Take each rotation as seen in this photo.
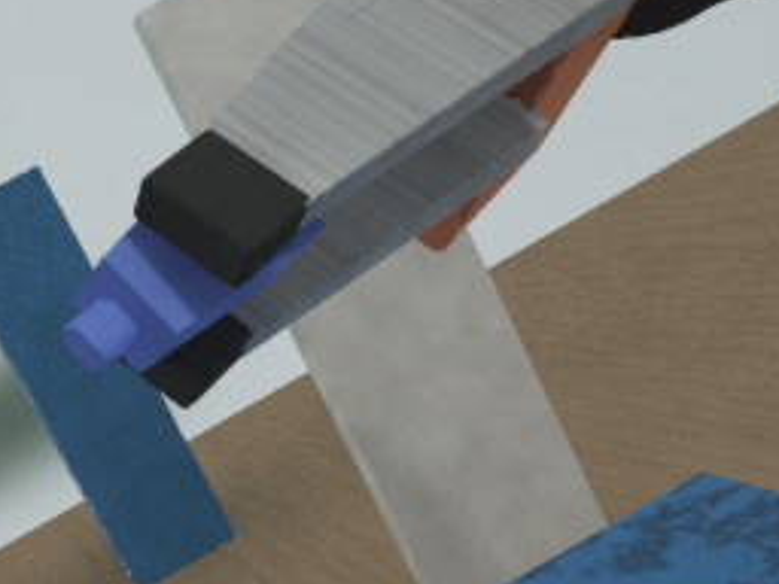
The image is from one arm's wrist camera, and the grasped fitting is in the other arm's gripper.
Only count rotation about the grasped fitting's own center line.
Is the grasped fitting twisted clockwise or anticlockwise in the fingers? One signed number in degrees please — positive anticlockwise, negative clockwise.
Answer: -15
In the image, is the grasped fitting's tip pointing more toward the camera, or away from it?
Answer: toward
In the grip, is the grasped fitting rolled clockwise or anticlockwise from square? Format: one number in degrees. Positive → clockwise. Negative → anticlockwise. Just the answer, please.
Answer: +15
